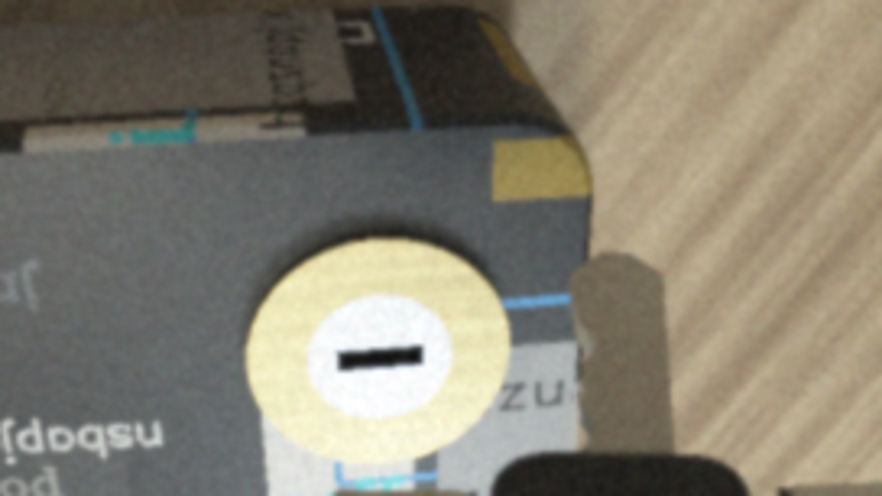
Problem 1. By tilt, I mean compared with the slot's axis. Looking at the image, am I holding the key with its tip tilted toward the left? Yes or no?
No
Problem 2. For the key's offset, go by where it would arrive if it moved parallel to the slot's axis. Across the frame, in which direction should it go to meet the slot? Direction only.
left
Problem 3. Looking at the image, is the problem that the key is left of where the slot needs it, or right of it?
It's right of it.
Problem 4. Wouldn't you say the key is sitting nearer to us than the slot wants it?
Yes
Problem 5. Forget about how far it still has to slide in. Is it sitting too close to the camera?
Yes
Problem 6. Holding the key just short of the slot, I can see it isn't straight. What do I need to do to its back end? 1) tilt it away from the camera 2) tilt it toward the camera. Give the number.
2
